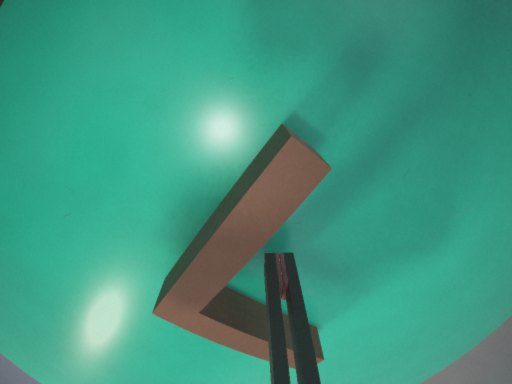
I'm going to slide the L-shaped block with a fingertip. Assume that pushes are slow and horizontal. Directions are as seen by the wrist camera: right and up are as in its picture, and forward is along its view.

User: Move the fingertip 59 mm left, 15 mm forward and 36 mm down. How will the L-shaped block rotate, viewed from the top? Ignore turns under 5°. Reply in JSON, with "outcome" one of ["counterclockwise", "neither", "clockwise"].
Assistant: {"outcome": "neither"}
